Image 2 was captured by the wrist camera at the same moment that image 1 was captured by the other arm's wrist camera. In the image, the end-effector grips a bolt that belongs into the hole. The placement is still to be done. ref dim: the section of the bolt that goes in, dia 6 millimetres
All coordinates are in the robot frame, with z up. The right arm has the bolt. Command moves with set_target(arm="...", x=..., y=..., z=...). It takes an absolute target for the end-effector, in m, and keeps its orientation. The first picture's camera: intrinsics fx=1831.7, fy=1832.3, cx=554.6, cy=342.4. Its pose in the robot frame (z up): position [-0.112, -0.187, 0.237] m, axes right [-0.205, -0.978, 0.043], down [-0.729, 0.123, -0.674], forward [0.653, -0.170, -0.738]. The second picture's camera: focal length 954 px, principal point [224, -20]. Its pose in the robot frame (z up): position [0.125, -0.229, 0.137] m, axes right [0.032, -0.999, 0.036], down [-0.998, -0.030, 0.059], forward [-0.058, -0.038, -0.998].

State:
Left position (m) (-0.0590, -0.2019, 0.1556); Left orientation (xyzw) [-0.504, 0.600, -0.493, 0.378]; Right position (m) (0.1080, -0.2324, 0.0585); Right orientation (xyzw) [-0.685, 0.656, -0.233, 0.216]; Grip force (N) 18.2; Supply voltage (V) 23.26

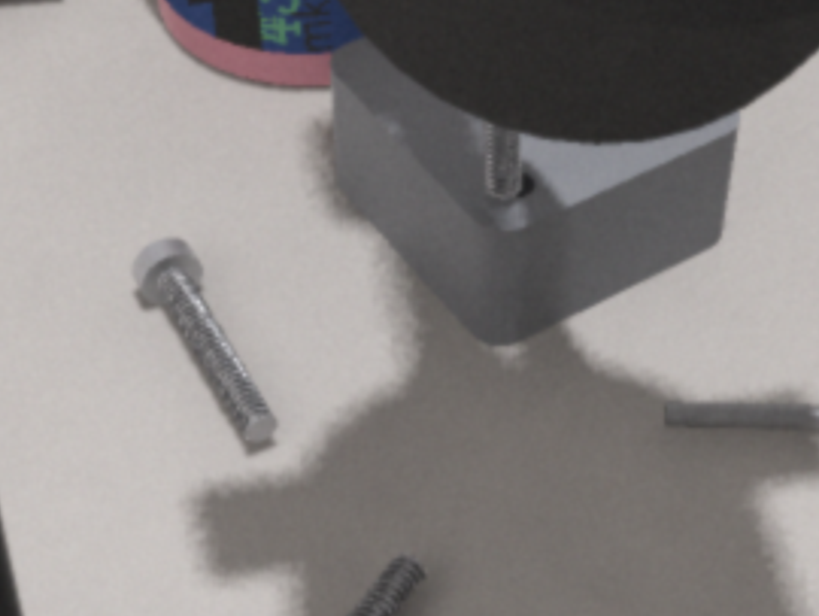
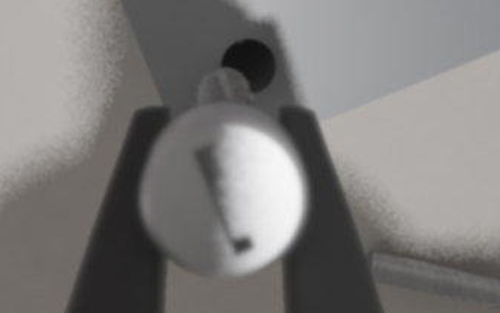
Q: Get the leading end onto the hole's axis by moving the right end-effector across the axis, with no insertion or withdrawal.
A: set_target(arm="right", x=0.1107, y=-0.2352, z=0.0585)
